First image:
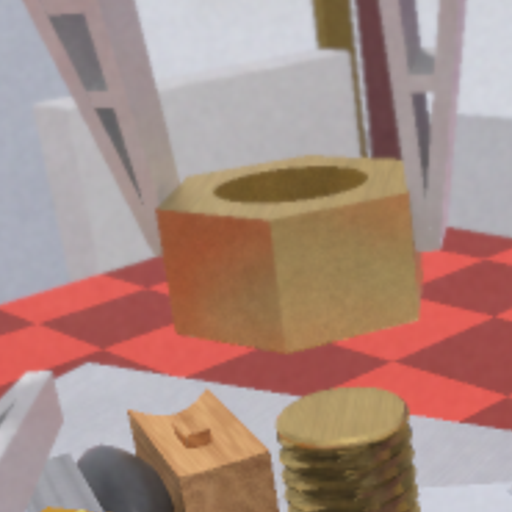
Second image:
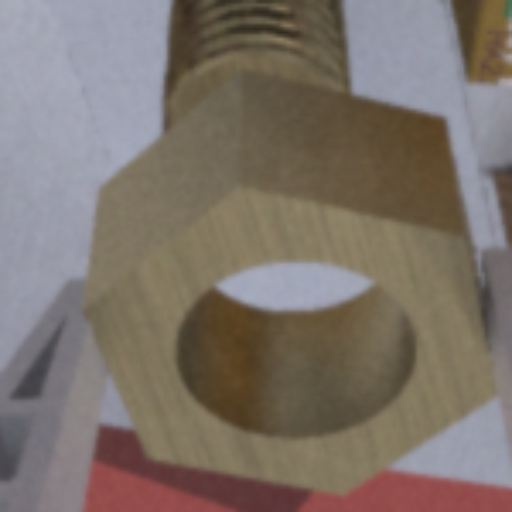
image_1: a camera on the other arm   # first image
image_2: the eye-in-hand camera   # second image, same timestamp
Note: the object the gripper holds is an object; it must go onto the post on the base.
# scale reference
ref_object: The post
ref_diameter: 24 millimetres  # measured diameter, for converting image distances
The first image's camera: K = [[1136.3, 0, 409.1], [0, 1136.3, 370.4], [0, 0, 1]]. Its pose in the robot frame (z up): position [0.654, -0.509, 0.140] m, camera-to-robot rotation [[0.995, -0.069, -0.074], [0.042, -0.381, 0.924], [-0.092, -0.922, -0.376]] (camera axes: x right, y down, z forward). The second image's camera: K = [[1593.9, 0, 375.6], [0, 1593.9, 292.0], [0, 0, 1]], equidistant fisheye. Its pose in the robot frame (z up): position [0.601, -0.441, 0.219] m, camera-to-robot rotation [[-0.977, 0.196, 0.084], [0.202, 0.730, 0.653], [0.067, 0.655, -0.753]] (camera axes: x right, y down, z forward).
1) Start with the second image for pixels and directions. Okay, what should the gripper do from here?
Move the object 3.8 mm left and 0.6 mm farther from the camera. Then guide it straight on.

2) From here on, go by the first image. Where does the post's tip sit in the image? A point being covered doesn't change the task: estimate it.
(341, 412)

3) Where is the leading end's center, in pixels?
(305, 305)

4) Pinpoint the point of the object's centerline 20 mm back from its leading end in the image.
(291, 186)

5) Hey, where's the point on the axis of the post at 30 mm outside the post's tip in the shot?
(320, 243)

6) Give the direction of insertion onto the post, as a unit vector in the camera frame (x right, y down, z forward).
[0.09, 0.92, 0.38]

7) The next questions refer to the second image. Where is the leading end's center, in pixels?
(293, 228)

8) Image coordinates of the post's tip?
(258, 132)

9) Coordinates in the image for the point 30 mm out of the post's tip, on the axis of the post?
(261, 295)

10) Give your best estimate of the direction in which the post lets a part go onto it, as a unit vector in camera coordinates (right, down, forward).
[-0.07, -0.66, 0.75]

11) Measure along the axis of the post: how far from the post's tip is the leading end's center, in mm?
19.6 mm

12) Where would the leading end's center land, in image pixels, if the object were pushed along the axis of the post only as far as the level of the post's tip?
(289, 127)

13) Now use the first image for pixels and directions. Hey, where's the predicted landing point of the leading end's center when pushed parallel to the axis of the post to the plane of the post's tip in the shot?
(319, 412)
